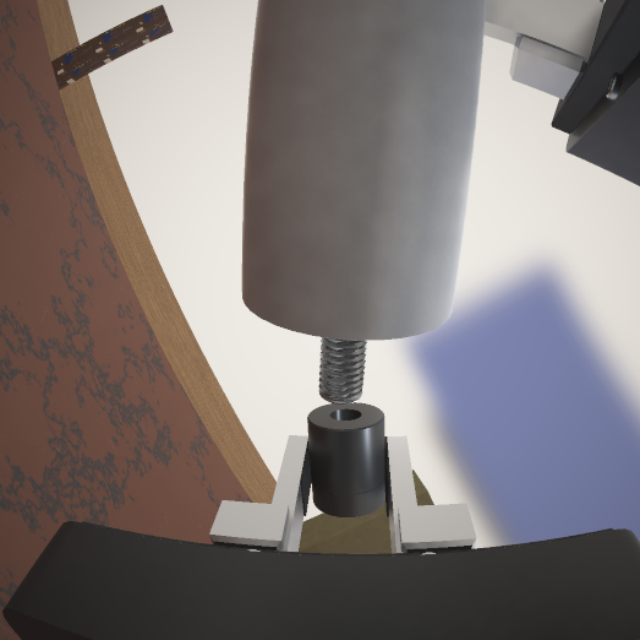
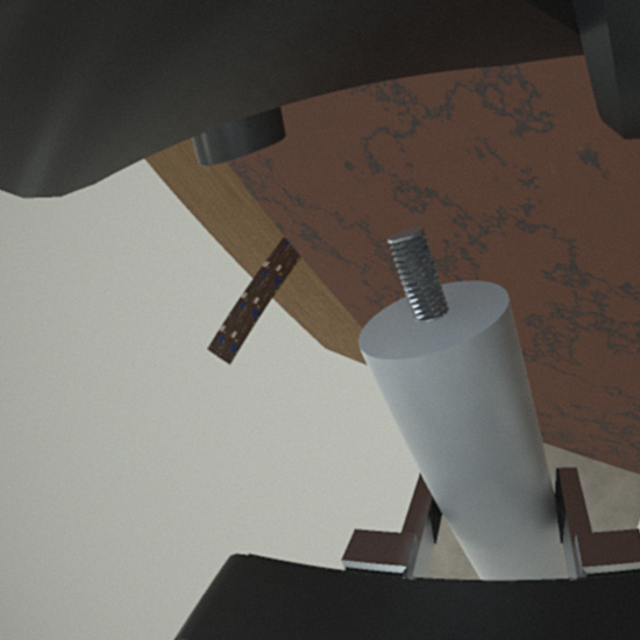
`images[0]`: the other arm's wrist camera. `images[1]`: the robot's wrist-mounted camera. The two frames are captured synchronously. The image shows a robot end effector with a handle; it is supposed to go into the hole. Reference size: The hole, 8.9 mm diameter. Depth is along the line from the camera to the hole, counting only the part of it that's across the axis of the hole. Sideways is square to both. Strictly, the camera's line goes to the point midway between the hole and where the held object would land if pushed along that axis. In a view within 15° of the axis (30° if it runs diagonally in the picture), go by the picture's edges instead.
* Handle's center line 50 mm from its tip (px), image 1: (363, 94)
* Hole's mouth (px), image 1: (345, 414)
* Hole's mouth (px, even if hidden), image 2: (242, 150)
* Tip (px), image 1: (340, 393)
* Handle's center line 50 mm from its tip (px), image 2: (470, 424)
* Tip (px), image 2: (405, 233)
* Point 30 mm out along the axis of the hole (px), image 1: (342, 308)
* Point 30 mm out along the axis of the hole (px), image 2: (273, 261)
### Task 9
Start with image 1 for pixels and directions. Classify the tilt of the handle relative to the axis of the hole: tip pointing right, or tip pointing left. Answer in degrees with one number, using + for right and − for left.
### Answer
-5
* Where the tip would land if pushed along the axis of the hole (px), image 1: (344, 490)
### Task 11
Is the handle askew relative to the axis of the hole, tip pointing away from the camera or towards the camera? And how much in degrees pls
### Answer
Away, 14°
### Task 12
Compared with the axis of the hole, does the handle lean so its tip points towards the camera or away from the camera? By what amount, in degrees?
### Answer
Away, 14°
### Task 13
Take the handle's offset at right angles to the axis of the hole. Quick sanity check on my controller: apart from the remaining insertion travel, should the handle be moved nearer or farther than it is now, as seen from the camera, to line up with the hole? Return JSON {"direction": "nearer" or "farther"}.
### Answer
{"direction": "farther"}
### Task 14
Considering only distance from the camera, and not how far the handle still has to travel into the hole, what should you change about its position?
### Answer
Move it farther from the camera
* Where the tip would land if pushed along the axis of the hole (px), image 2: (391, 133)
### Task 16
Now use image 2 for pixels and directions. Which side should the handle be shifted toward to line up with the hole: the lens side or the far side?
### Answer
the far side
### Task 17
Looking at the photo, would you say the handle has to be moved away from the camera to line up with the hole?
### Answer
Yes
